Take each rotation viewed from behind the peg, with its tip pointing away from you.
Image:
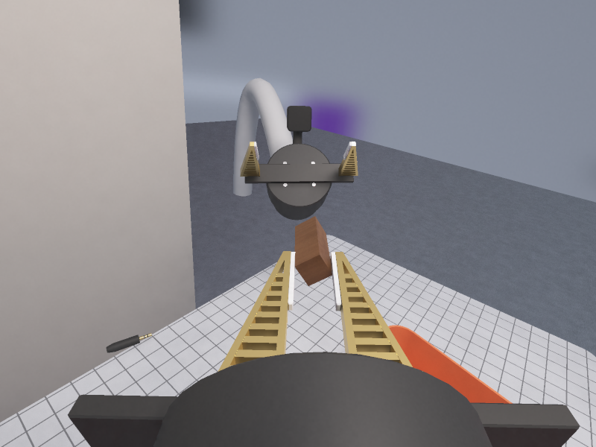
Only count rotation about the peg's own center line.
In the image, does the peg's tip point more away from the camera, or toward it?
Away
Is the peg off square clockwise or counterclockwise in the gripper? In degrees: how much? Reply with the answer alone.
Counterclockwise, 30°
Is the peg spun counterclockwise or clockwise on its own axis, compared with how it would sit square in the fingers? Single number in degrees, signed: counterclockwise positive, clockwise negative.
30
